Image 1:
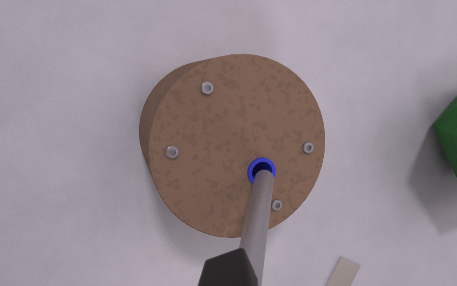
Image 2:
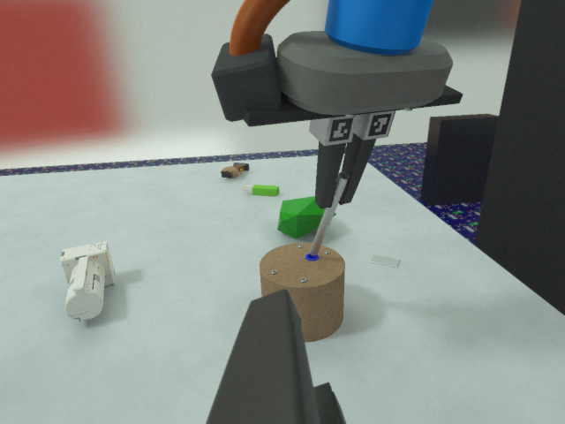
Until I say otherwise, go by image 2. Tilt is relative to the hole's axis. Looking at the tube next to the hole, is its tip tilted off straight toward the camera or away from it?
Its tip is tilted off away from the camera.

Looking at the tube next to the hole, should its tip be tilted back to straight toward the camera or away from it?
Its tip should be tilted back toward the camera.

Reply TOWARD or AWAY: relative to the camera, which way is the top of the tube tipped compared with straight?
TOWARD

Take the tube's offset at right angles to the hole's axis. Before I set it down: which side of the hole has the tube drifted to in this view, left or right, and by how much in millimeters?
Right, 1.2 millimeters

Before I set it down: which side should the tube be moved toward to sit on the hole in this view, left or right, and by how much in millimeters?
Left, 1.2 millimeters

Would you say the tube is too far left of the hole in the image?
No

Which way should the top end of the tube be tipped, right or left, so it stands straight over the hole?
It should be tipped left.

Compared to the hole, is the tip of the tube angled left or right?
Left.

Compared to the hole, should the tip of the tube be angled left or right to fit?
Right.
